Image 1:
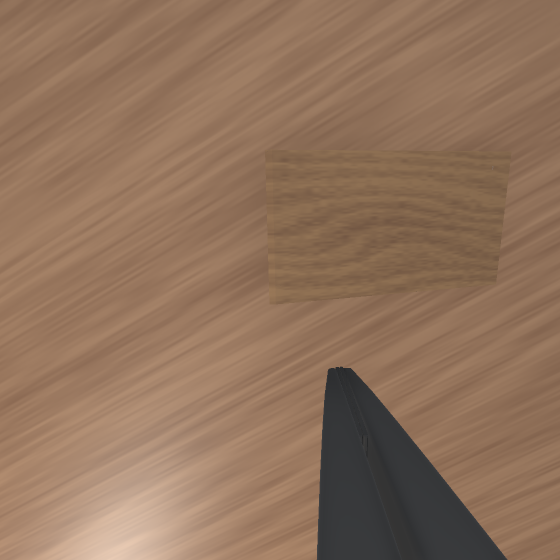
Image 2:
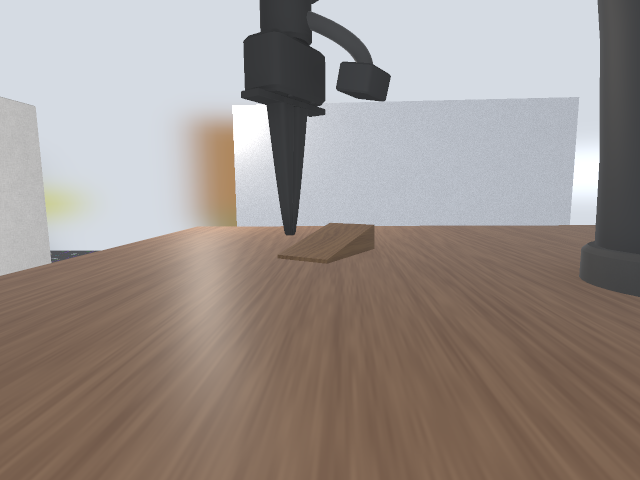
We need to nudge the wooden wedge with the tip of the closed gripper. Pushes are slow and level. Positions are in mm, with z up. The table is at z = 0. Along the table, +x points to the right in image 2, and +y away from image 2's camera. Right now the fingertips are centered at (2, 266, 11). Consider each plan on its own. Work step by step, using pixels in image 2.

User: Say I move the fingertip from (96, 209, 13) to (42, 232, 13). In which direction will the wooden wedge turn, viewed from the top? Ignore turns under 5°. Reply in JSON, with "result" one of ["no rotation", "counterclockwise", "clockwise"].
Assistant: Center of mass: (335, 242)
Path: (400, 240) to (333, 237)
The line of the push goes through the center of mass.
That leaves almost no lever to turn it.
Answer: {"result": "no rotation"}

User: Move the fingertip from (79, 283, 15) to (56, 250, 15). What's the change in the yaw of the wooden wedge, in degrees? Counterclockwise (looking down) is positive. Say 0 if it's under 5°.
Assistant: Center of mass: (335, 242)
Path: (368, 228) to (347, 231)
The line of the push goes through the center of mass.
That leaves almost no lever to turn it.
Answer: 0

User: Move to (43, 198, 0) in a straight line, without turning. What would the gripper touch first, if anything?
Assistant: Path of the gripper's tip: (290, 235) to (336, 257)
Height above the table: 11 mm to 0 mm
After 31 mm, a finger hits the wooden wedge at (311, 233).
Answer: The wooden wedge

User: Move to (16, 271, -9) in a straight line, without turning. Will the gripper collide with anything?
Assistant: Path of the gripper's tip: (290, 235) to (306, 254)
Height above the table: 11 mm to -9 mm
After 15 mm, a finger hits the table at (302, 246).
Answer: Yes.

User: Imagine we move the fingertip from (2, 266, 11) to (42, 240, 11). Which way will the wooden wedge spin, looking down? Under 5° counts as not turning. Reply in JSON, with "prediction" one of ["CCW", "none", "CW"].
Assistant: Center of mass: (335, 242)
Path: (290, 235) to (333, 238)
Looking along the push, its line passes 7 mm left of the center of mass.
Pushing on the left turns it clockwise.
Answer: {"prediction": "CW"}

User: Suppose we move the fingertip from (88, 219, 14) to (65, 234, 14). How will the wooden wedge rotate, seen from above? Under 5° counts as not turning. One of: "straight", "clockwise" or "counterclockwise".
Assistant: Center of mass: (335, 242)
Path: (388, 236) to (358, 234)
Looking along the push, its line passes 13 mm right of the center of mass.
Pushing on the right turns it counterclockwise.
Answer: counterclockwise

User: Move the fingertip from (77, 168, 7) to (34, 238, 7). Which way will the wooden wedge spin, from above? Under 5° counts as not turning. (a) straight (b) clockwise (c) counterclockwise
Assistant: Center of mass: (335, 242)
Path: (384, 255) to (323, 242)
Looking along the push, its line passes 5 mm left of the center of mass.
Pushing on the left turns it clockwise.
Answer: b

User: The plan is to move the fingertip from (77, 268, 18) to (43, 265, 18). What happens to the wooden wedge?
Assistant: Center of mass: (335, 242)
Path: (368, 226) to (332, 227)
Looking along the push, its line passes 34 mm right of the center of mass.
Pushing on the right turns it counterclockwise.
Answer: It slides, and turns counterclockwise by about 10° (seen from above).
